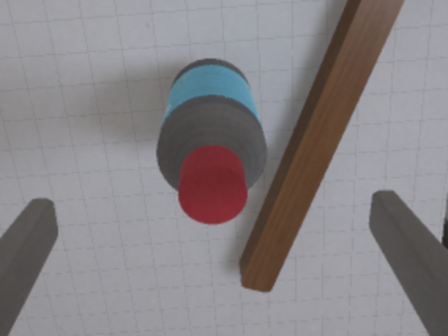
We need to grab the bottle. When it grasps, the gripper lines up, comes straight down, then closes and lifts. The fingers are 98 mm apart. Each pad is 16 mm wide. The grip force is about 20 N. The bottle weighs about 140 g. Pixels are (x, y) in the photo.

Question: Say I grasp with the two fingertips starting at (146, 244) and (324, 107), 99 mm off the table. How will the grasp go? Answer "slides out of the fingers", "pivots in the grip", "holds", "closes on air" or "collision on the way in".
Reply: holds
